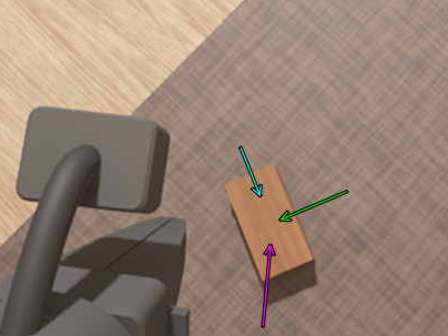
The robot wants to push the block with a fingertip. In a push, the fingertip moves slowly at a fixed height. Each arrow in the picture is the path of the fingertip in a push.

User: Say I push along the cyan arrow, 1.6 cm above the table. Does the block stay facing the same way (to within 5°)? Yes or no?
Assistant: Yes
